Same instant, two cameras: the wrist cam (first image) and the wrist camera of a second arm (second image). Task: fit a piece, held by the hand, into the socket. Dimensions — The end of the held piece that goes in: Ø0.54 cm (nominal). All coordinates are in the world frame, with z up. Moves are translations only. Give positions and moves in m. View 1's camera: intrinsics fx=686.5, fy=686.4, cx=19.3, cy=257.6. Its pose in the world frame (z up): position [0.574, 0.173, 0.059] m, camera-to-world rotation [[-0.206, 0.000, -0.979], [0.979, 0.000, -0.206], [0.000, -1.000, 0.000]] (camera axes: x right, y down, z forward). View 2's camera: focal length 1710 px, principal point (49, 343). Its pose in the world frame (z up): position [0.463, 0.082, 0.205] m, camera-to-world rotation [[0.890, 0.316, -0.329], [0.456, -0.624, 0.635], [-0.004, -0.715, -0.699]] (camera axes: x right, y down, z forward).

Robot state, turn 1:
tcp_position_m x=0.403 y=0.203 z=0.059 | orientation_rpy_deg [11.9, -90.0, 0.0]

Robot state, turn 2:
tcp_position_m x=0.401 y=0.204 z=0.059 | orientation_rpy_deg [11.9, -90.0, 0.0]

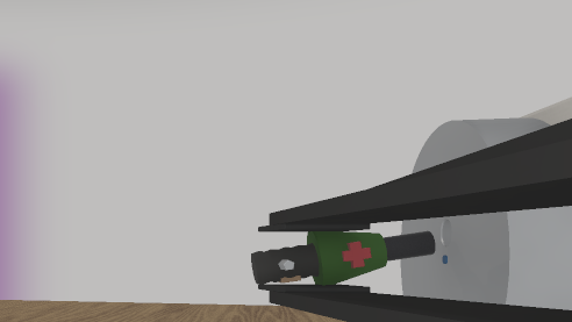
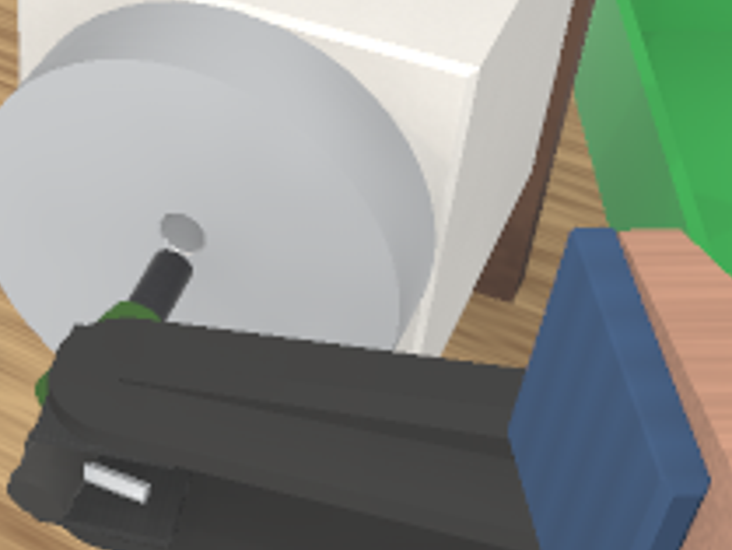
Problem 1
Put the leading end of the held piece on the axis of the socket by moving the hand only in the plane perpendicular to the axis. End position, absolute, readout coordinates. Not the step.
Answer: x=0.401 y=0.204 z=0.061
